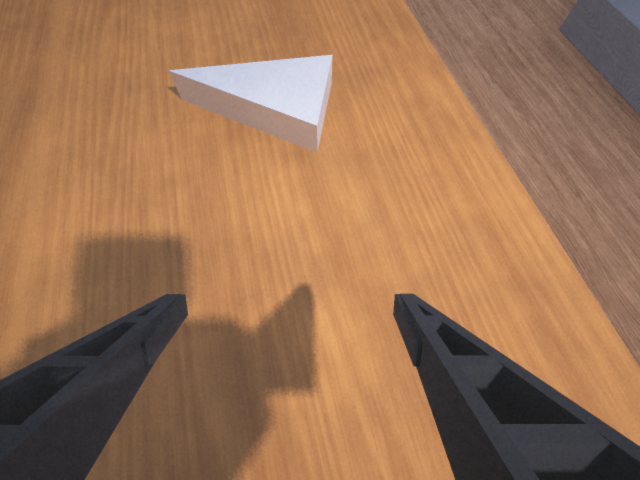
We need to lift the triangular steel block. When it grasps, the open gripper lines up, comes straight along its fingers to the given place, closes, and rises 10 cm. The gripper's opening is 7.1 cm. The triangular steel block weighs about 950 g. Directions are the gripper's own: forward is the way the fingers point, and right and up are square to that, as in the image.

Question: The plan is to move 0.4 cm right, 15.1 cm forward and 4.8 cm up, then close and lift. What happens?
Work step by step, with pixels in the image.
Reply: Open fingertips: [262, 141] and [359, 141]
Their height above the table: 0.9 cm
Way in: clear.
The fingers overlap it by 0.8 cm from their tips.
They meet a corner or a slope.
That's too steep for friction to hold.
Answer: It slips out as the fingers close.

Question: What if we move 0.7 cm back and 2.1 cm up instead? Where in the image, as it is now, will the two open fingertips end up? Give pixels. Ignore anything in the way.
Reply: [168, 254] and [403, 254]

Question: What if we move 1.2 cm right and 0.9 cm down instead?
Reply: [223, 325] and [424, 325]

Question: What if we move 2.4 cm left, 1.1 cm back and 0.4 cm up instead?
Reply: [93, 311] and [323, 311]

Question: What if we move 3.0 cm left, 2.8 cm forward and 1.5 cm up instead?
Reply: [134, 236] and [308, 236]

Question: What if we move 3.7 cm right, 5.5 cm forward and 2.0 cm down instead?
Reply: [304, 284] and [440, 284]

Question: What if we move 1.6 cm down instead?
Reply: [193, 344] and [390, 344]
